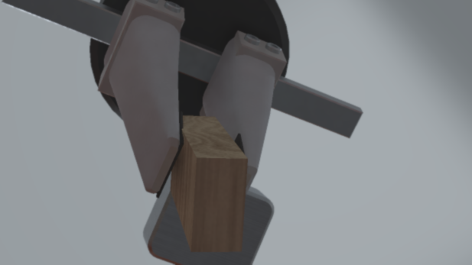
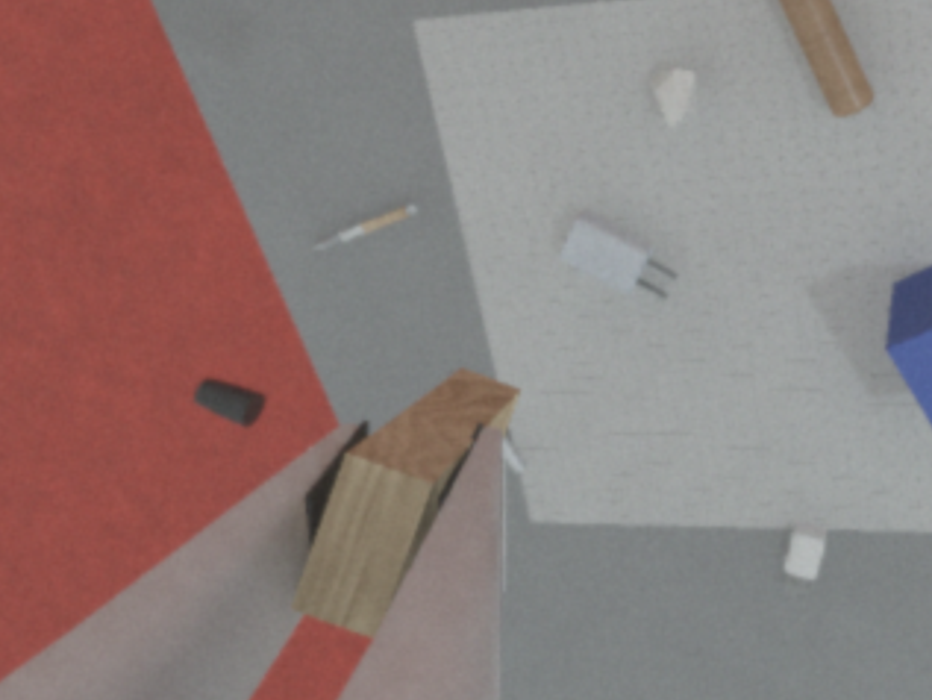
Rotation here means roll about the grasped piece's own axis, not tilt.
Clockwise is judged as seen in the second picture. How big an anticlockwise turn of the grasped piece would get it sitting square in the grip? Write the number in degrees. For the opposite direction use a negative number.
19
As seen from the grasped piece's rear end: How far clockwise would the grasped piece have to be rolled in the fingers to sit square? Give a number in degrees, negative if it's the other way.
-19
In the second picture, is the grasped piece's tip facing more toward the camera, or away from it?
Away
